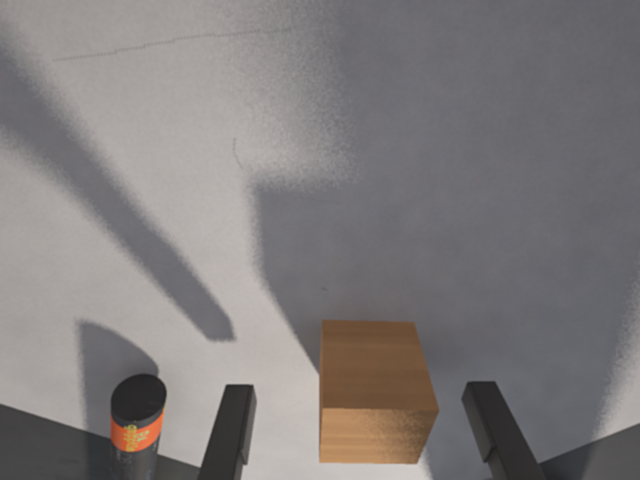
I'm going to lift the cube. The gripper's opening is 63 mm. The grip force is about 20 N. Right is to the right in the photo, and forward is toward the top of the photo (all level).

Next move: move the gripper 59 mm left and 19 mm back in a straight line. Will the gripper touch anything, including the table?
Yes
